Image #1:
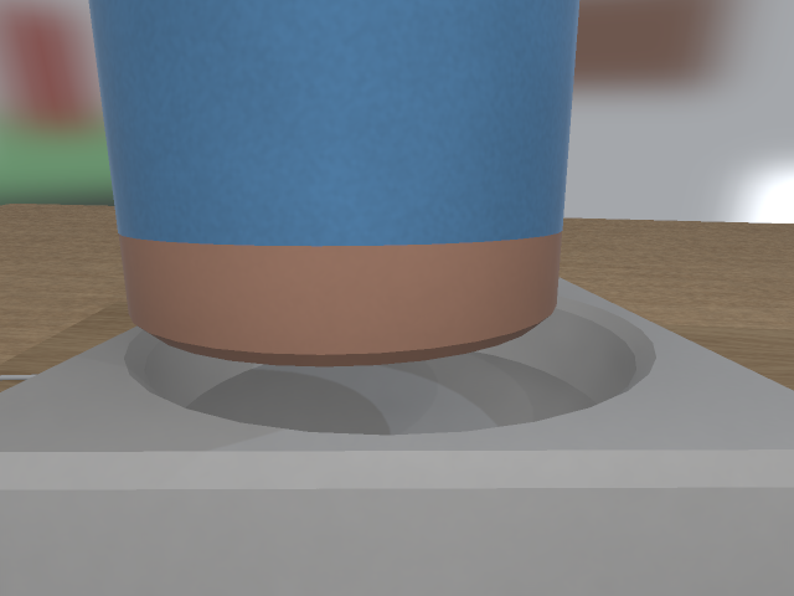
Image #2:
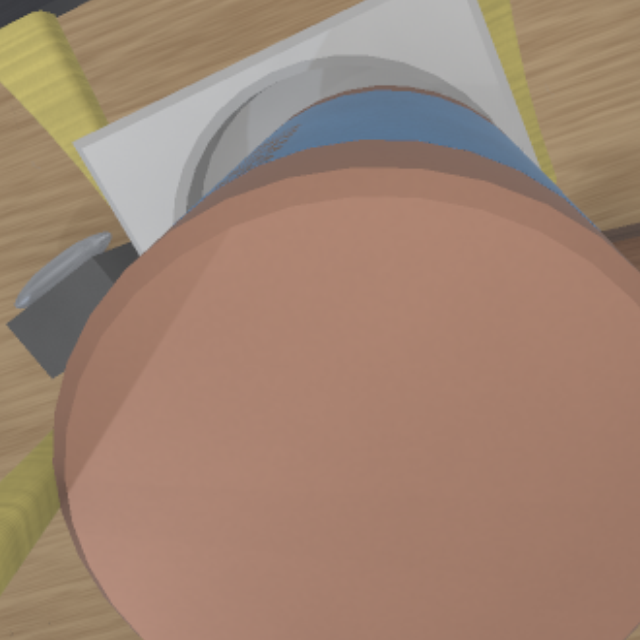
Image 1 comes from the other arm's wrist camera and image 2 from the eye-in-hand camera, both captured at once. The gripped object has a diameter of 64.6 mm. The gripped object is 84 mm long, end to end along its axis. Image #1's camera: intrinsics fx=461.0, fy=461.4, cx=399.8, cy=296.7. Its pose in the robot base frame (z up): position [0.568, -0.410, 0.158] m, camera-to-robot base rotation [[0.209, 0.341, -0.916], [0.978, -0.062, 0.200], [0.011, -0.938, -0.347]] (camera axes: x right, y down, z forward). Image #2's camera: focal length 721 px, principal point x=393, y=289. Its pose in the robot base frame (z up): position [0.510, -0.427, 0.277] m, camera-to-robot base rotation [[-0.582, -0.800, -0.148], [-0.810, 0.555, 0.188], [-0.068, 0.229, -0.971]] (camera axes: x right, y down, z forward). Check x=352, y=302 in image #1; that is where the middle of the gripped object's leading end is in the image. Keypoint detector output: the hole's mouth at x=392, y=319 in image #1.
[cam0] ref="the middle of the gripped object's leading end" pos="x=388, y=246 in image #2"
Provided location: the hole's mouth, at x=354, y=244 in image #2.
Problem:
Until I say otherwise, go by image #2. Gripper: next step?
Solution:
Move the gripped object 7.2 mm to the left. Then guide it straight in.
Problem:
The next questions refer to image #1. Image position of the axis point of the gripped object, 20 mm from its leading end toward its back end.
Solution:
x=350, y=178
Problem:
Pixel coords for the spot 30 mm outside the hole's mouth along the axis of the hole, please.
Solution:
x=391, y=124
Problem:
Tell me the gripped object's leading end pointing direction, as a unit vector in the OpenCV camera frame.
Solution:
[0.00, 0.98, 0.21]
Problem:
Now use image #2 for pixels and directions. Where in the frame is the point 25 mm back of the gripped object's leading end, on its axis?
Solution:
x=387, y=289
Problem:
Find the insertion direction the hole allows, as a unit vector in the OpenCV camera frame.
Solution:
[0.00, -0.35, 0.94]
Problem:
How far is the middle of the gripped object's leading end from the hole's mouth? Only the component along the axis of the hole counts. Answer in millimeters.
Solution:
2.2 mm
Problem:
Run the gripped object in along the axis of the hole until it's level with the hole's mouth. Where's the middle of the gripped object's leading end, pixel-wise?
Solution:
x=388, y=243
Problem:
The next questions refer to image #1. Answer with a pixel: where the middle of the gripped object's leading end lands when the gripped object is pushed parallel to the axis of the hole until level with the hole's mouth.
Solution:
x=352, y=314
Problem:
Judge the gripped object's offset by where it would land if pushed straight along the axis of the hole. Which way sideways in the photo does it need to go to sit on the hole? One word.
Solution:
right
